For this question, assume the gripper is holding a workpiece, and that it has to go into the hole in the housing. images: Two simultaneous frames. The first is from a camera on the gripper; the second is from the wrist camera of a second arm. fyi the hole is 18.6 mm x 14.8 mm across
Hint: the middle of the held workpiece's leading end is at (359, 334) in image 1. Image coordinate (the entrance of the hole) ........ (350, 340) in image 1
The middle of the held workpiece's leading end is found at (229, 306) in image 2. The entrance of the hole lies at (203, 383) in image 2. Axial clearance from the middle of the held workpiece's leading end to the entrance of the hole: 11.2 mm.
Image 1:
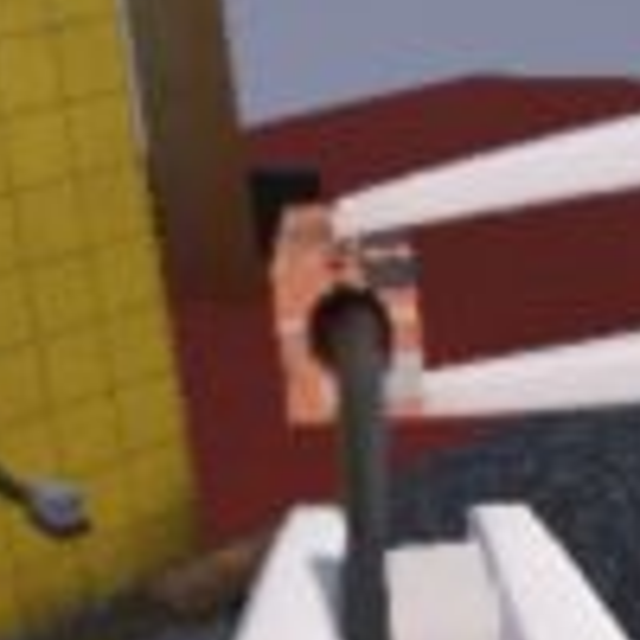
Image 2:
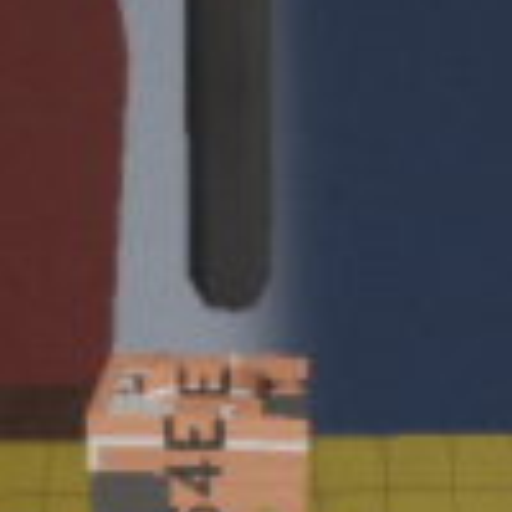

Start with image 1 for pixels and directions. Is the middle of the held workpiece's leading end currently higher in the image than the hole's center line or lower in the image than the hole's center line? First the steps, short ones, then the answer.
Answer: Leading end at (359, 334), hole at (350, 340)
Gap along the axis ≈ 11.2 mm
Pushed straight in, it lands at (358, 319)
Its miss has a component of 21.1 px toward the top of the picture
Scale that way ≈ 5.77 px/mm
Offset = 21.1 / 5.77 = 3.7 mm
So: higher
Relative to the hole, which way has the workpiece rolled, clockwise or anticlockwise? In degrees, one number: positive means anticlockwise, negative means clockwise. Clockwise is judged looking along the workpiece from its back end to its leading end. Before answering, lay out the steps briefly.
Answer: Across its leading end, its midline runs from (346, 335) to (371, 333)
Matched to the hole, that would run from (346, 335) to (371, 333)
So it's rolled about 0°
So: 0
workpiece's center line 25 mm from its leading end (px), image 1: (360, 374)
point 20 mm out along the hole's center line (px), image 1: (351, 369)
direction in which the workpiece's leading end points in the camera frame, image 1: [0.01, -0.30, 0.95]
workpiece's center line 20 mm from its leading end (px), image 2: (229, 151)
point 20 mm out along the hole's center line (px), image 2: (203, 235)
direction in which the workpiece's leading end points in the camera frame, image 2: [0.02, 0.92, 0.39]
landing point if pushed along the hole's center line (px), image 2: (229, 388)
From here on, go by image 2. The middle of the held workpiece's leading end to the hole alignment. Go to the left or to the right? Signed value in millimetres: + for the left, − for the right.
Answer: 3.4
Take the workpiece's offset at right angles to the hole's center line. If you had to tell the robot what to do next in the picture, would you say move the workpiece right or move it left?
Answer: I'd say move it left.
